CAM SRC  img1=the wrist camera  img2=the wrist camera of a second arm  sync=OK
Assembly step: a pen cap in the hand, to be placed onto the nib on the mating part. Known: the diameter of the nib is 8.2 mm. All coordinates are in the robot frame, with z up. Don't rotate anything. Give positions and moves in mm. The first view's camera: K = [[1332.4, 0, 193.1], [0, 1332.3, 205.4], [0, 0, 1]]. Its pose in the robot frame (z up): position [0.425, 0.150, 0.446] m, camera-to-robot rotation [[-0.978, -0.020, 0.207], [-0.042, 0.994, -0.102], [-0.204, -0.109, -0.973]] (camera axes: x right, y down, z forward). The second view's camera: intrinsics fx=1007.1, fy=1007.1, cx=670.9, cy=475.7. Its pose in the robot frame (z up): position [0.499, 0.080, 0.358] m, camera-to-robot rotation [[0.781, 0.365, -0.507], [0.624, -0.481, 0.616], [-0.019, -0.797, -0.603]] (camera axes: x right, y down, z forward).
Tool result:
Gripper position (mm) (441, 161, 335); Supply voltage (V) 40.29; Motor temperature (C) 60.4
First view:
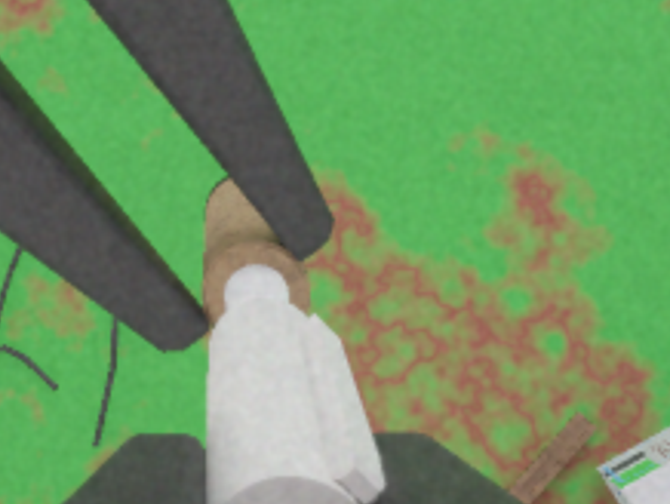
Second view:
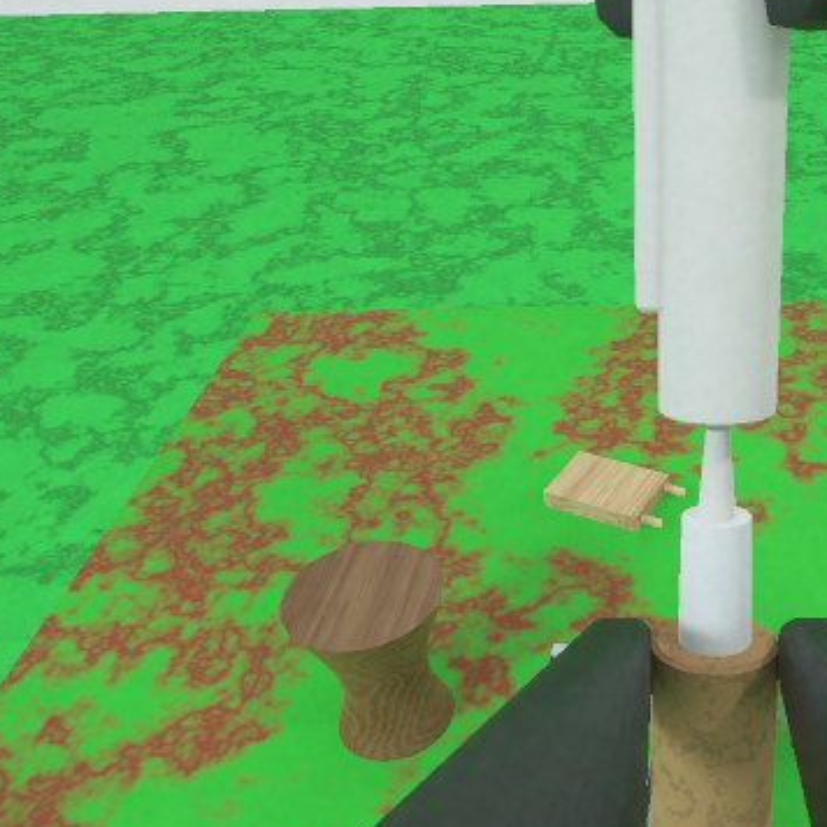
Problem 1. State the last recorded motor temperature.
60.4 C

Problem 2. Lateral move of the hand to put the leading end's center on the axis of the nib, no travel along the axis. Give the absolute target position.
(441, 161, 335)
